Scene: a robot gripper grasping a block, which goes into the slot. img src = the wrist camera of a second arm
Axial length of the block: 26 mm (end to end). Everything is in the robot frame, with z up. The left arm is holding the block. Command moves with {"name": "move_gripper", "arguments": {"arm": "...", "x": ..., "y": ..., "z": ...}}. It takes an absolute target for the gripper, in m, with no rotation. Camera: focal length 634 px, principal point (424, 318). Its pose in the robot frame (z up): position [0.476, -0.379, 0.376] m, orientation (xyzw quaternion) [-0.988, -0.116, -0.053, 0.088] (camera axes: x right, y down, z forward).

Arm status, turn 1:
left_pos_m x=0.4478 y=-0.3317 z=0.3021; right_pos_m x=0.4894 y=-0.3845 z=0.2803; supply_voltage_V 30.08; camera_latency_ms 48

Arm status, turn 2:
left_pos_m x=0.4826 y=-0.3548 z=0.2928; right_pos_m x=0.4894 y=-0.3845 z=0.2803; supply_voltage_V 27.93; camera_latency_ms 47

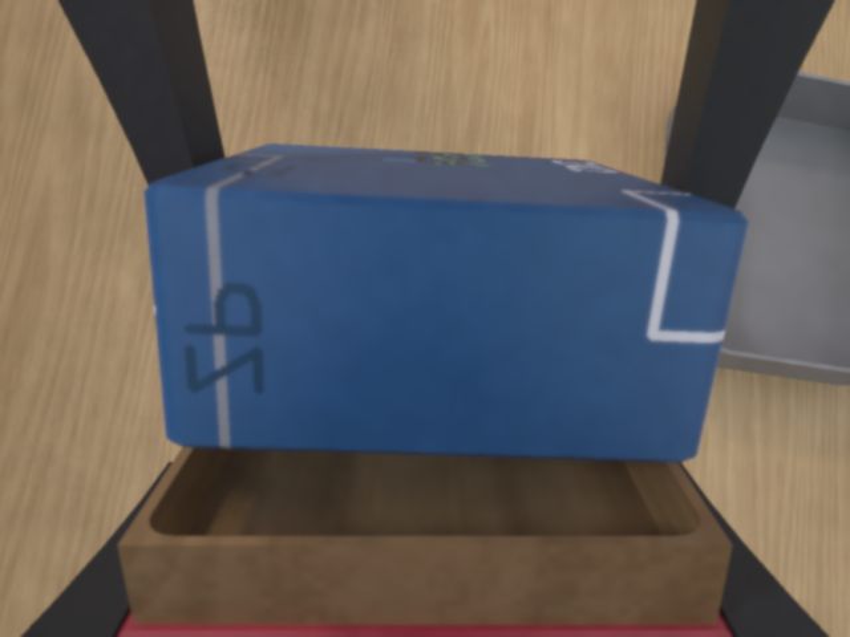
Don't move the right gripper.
{"name": "move_gripper", "arguments": {"arm": "right", "x": 0.4894, "y": -0.3845, "z": 0.2803}}
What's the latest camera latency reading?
47 ms
